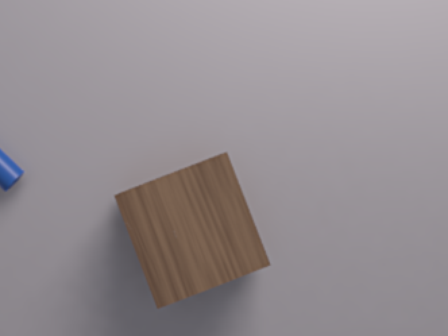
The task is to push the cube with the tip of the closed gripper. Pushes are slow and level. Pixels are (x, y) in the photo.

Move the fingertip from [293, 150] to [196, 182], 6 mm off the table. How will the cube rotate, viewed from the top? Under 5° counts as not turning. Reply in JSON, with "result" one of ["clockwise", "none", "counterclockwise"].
{"result": "counterclockwise"}
